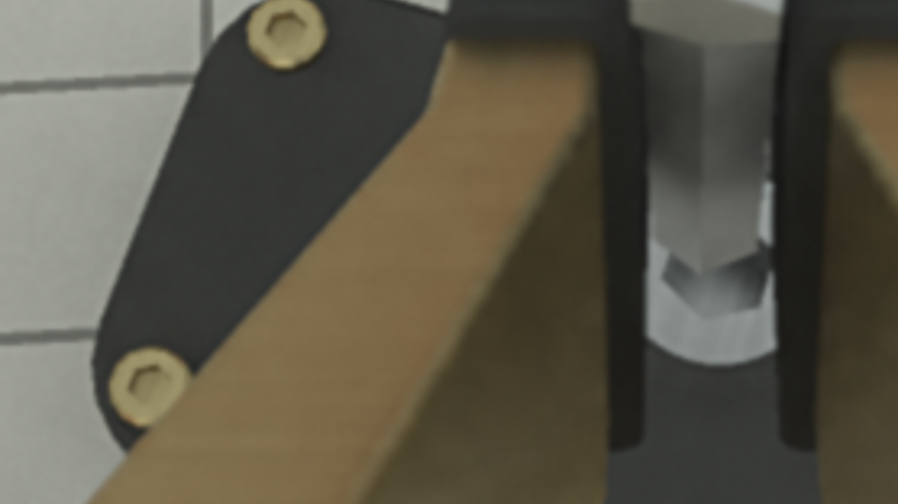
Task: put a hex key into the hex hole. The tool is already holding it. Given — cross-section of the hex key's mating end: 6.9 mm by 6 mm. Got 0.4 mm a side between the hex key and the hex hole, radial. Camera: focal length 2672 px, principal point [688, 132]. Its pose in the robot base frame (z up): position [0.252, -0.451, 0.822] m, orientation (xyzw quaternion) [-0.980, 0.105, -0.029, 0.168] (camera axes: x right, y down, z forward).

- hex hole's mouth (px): [718, 265]
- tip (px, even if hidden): [707, 217]
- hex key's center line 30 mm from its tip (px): [712, 48]
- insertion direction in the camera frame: [-0.02, 0.34, 0.94]
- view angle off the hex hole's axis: 17°
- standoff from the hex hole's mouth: 24.1 mm
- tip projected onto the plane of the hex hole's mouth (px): [696, 331]
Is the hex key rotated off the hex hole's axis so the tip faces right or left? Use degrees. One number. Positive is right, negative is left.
1
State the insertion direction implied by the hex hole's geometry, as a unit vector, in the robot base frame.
[0.00, 0.00, -1.00]
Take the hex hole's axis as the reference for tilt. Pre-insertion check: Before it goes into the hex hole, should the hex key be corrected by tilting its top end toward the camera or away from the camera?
Its top end should be tilted 3° away from the camera.
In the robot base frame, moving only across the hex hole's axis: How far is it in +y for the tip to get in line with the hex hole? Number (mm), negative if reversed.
4.0
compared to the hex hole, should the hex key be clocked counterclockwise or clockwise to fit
clockwise
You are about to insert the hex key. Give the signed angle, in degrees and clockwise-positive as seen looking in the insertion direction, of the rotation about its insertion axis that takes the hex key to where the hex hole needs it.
+10°
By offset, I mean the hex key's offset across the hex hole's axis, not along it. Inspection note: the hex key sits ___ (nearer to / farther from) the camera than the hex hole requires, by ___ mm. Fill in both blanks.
Nearer to, 4.6 mm
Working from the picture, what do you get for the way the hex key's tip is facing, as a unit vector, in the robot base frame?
[0.03, 0.05, -1.00]
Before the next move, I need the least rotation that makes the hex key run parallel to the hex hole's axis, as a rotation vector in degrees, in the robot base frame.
[-3, 2, 0]
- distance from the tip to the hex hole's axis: 4.7 mm
